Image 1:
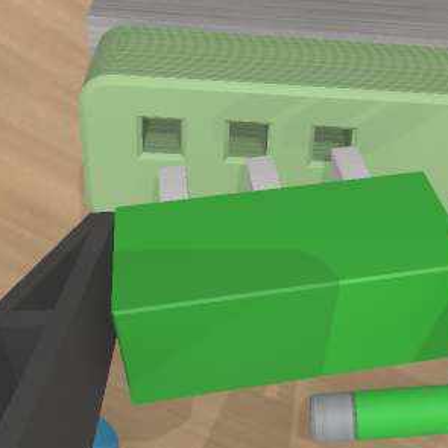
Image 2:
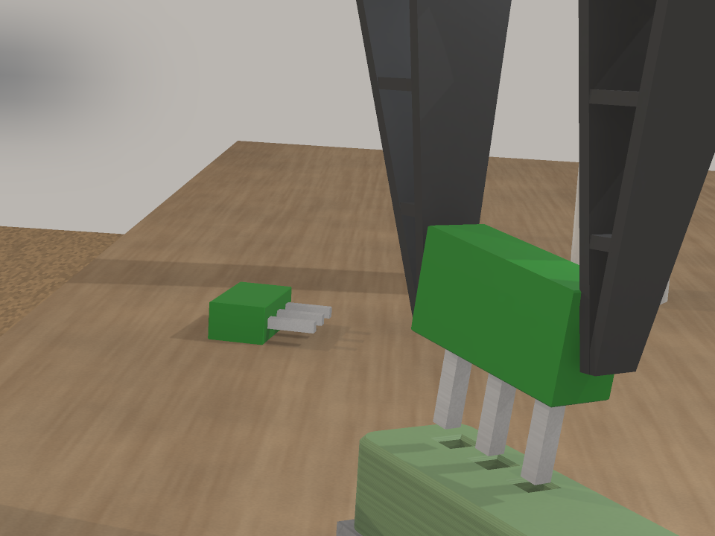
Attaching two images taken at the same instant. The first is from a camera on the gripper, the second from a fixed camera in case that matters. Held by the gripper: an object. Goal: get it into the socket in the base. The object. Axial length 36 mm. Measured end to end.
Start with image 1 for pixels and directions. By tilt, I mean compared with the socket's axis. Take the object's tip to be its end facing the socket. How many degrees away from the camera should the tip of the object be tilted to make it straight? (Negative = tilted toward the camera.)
-2°

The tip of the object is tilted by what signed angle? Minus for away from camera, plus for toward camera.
-2°

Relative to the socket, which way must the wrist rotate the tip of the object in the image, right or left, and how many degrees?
Right, 6 degrees

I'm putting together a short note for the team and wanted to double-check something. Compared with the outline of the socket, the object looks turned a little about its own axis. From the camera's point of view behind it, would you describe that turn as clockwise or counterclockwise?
Counterclockwise

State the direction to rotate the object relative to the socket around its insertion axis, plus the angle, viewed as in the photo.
clockwise, 7°

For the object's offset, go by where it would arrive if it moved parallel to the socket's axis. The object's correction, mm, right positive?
-1.6 mm

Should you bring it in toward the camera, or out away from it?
In toward the camera

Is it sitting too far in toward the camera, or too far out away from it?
Too far out away from it

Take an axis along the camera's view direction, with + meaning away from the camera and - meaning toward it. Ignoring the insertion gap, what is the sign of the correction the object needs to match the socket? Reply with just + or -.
-
